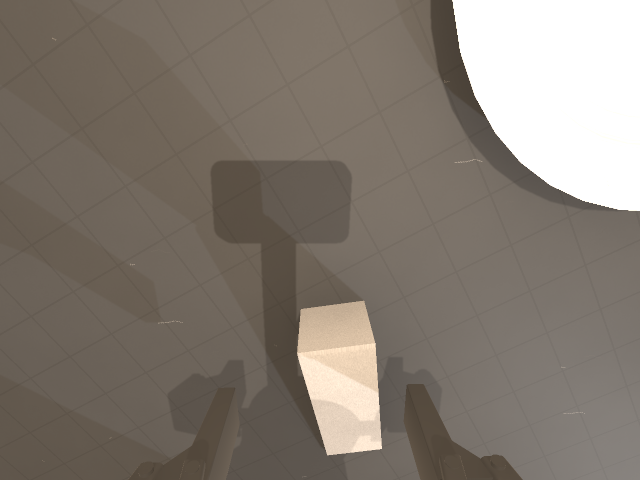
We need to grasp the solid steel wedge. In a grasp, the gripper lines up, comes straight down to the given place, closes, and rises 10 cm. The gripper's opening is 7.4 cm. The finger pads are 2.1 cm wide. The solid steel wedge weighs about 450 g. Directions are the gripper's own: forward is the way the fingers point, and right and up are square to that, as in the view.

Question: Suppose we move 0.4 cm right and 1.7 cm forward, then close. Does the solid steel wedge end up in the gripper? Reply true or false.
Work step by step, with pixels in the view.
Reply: Open fingertips: (253, 379) and (405, 376)
Their height above the table: 1.3 cm
Way in: clear.
The fingers overlap it by 1.5 cm from their tips.
Width at the pads: 3.2 cm
Once gripped, the pads press on it head-on.
Weight: about 450 g
Center of mass: (342, 377), 0.2 cm horizontally from the middle of where it's gripped
The pads can hold that.
Answer: true

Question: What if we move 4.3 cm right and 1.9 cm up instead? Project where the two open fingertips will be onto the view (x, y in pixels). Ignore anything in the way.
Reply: (335, 370) and (509, 366)

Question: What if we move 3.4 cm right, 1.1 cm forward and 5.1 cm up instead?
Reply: (313, 289) and (486, 286)

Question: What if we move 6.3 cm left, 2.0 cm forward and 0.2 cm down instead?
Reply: (119, 381) and (269, 378)
